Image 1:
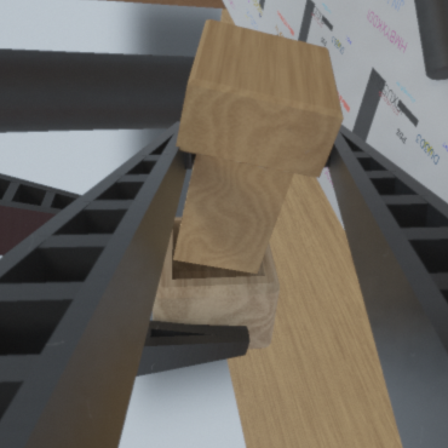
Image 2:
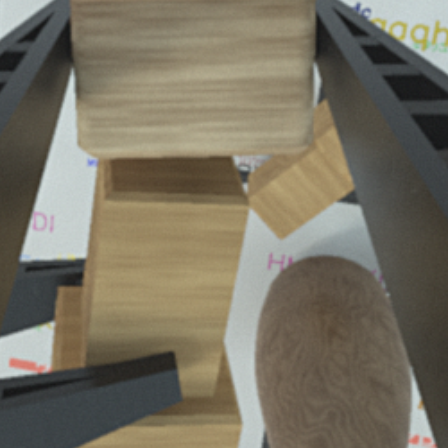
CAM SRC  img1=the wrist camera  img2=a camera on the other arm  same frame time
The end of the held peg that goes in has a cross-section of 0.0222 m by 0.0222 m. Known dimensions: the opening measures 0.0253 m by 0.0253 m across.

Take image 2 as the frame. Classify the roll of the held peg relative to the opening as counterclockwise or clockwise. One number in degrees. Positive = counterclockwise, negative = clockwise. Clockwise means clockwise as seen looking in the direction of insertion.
-8
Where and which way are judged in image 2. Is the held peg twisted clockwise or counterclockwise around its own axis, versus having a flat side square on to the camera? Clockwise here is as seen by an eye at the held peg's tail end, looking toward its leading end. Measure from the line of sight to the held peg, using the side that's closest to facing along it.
Clockwise
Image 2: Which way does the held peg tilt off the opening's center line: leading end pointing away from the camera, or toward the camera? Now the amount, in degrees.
Toward, 7 degrees
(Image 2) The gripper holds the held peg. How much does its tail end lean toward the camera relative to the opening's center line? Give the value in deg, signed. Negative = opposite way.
-7
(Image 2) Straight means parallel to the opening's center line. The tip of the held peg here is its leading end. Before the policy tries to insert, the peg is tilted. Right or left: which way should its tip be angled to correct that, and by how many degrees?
Left, 9 degrees
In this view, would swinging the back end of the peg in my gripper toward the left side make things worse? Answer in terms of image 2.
Yes
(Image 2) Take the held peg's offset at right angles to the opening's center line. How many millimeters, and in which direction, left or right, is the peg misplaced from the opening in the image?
5 mm, left
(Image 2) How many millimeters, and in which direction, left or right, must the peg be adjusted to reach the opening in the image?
5 mm, right
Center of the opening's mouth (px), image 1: (216, 246)
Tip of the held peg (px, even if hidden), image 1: (218, 237)
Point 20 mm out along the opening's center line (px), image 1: (220, 189)
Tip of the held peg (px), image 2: (171, 156)
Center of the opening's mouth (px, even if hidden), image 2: (198, 115)
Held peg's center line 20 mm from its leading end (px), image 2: (156, 257)
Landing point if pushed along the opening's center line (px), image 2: (170, 116)
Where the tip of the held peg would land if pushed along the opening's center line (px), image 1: (217, 257)
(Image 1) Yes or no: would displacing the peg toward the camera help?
No
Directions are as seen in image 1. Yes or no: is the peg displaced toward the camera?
Yes
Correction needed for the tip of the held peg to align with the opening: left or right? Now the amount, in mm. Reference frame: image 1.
Left, 1 mm
